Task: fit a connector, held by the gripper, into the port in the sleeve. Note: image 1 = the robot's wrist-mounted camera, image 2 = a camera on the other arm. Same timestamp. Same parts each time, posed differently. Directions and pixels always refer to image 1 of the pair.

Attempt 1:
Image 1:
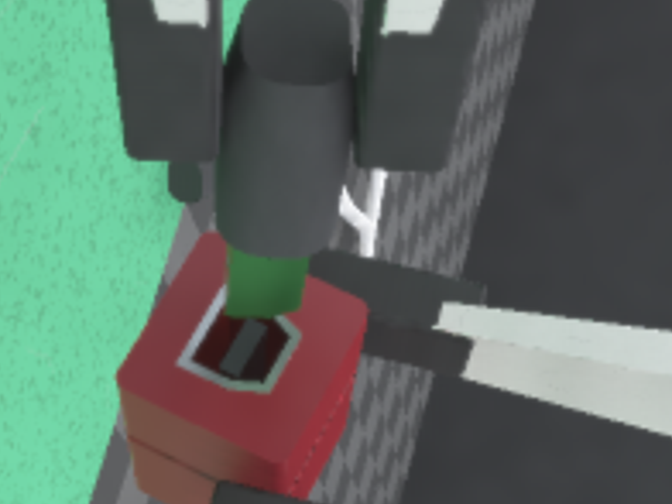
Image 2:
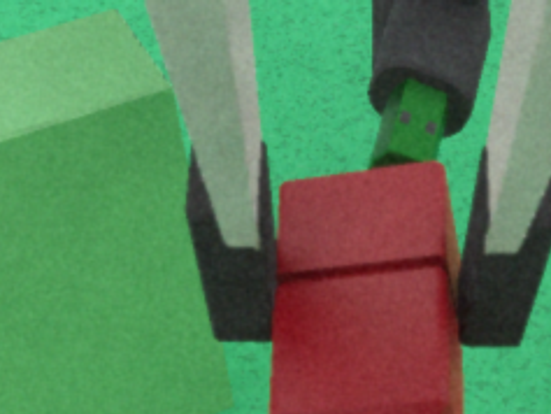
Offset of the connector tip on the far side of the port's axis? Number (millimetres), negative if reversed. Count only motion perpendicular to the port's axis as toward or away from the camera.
+3.0
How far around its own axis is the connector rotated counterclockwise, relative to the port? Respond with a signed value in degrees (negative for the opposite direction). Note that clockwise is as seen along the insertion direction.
+27
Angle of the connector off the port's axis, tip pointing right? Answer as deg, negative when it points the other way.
-4
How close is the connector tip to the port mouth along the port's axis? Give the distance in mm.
6.7 mm

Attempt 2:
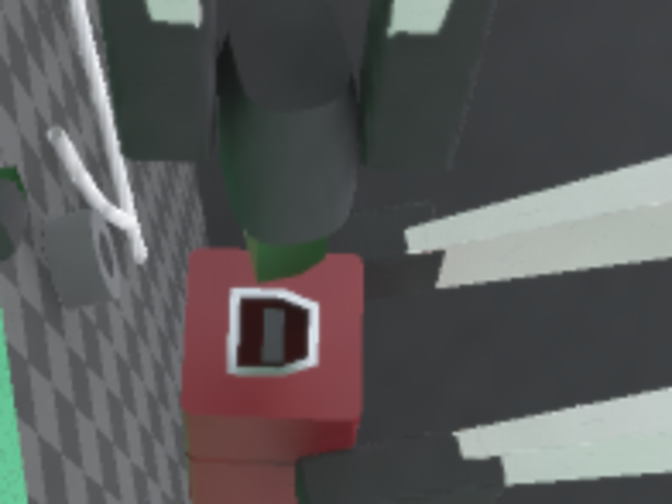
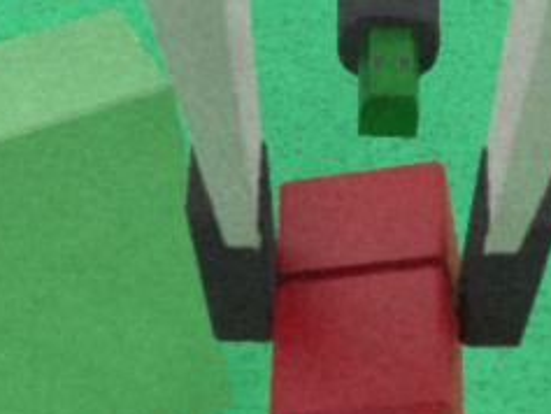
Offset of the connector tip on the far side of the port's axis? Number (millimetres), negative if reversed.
+2.1
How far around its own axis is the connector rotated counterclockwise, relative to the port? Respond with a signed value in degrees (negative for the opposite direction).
+15
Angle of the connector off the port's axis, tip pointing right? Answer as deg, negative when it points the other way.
+1
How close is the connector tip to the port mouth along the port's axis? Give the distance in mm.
16.2 mm

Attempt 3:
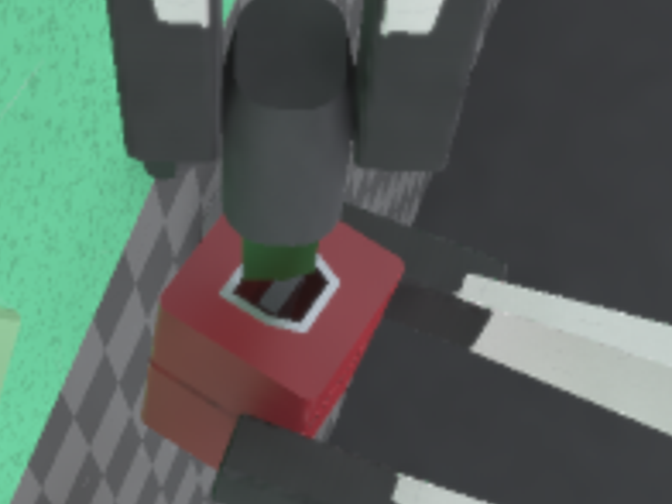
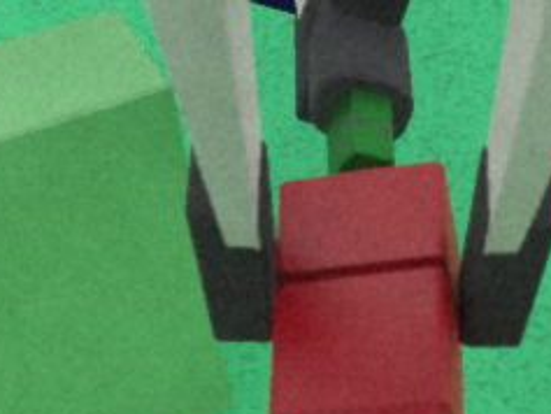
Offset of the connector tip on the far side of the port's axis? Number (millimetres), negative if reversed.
-1.0
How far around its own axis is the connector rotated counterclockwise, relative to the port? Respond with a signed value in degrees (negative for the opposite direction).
+30
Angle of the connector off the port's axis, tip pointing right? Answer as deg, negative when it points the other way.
+7
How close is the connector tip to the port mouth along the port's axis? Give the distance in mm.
8.7 mm

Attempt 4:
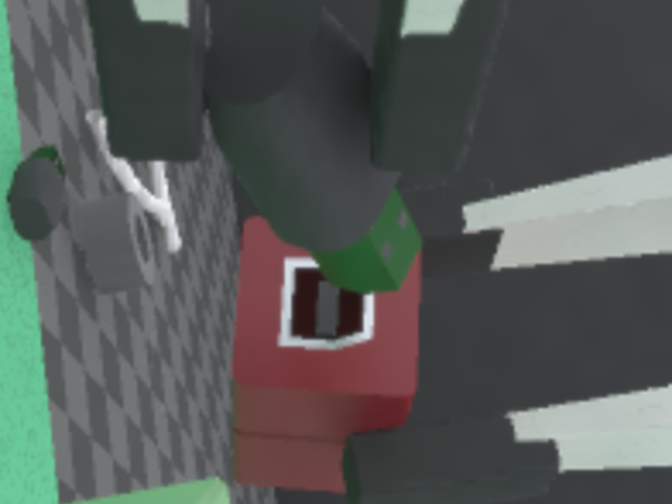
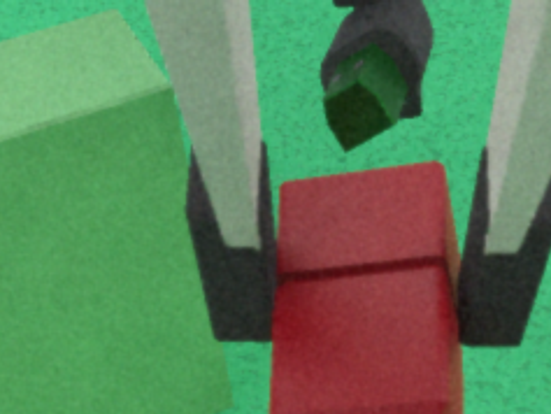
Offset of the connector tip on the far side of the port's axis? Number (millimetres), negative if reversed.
-1.3
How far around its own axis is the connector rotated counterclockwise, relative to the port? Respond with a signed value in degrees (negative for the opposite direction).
-23
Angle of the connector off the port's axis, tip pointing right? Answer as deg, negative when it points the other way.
+24
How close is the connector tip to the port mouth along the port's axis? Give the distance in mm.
13.7 mm

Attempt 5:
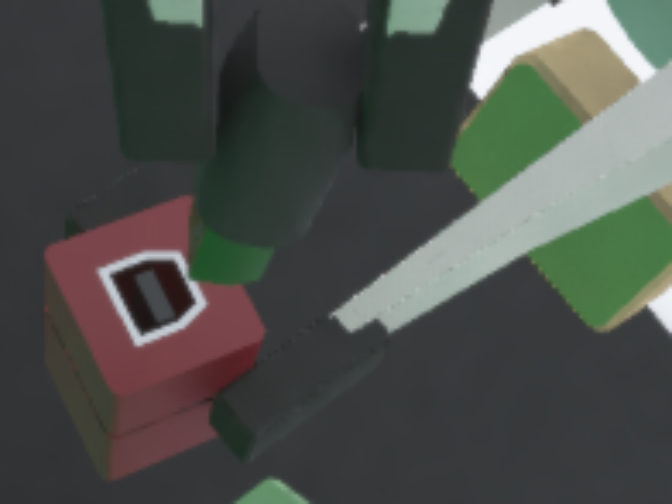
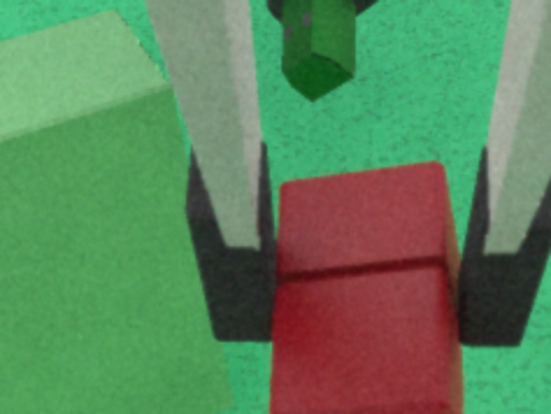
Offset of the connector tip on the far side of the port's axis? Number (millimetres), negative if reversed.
-5.3
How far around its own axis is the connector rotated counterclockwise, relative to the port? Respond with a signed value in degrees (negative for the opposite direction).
-29
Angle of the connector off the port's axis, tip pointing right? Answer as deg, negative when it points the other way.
-5
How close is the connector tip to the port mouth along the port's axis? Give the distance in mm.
23.7 mm
